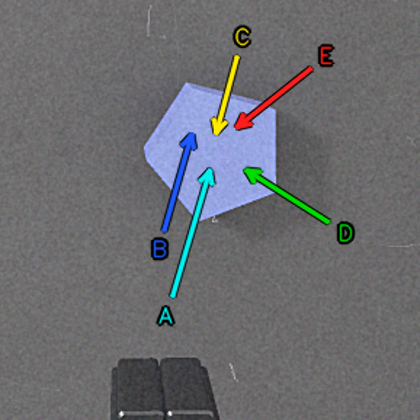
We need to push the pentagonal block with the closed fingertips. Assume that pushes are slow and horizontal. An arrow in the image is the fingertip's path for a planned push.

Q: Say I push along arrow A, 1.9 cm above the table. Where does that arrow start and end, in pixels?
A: From (172, 296) to (209, 171)

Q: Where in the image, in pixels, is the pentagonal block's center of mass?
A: (213, 149)

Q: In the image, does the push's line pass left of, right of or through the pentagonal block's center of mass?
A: Through it

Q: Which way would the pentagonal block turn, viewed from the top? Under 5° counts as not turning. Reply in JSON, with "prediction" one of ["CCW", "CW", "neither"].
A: {"prediction": "neither"}
